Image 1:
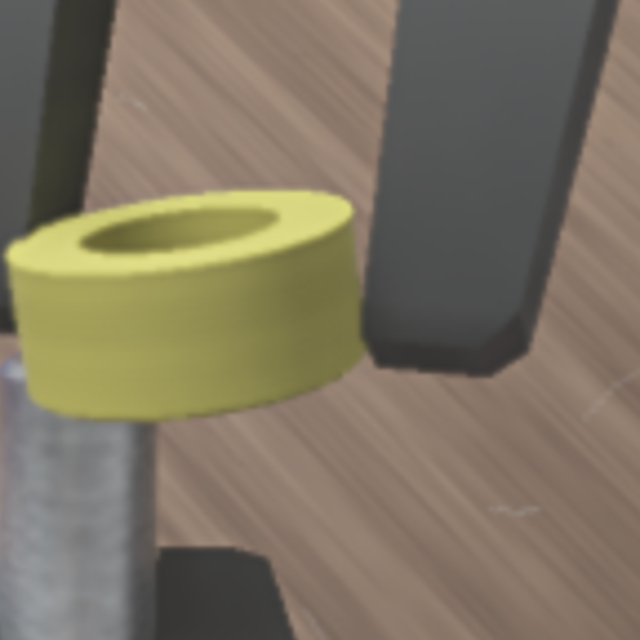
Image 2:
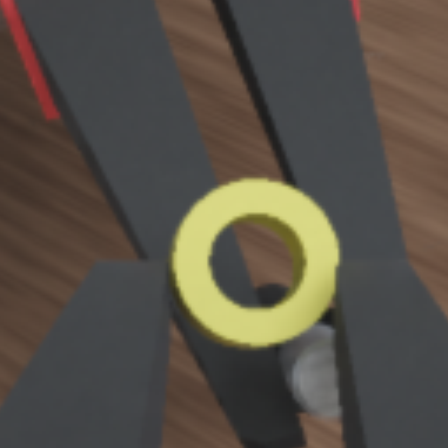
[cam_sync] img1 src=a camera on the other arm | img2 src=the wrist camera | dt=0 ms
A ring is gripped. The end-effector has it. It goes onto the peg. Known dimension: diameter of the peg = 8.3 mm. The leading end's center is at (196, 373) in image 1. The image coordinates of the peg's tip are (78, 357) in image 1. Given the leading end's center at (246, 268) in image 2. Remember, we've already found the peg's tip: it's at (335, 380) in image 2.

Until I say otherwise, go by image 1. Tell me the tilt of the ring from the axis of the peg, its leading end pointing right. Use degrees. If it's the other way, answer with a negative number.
8
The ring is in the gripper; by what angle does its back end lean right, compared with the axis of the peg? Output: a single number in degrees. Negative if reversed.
-8
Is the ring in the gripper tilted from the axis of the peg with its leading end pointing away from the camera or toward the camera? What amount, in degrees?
away, 5 degrees
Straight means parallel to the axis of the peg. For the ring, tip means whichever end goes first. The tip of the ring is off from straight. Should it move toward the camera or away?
toward
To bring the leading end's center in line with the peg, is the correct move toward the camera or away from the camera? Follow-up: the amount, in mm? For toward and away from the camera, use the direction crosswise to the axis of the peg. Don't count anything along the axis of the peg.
away, 13 mm
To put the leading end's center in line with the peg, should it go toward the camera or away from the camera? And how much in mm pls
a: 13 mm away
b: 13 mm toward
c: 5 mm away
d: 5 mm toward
a
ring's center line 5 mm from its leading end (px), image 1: (182, 265)
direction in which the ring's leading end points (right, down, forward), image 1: [0.15, 0.93, 0.33]
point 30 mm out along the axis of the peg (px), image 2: (369, 411)
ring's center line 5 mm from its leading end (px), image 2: (254, 263)
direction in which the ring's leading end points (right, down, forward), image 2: [-0.14, 0.13, 0.98]
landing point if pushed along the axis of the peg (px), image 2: (246, 268)
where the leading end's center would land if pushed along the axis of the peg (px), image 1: (195, 404)
